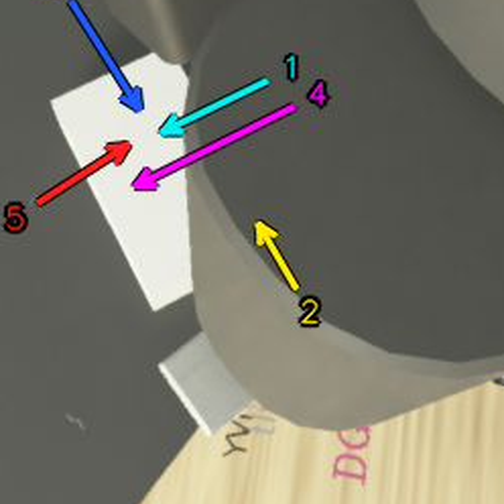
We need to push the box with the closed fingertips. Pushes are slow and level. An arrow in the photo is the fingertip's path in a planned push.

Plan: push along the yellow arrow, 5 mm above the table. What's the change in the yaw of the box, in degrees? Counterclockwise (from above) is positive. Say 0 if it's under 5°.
10
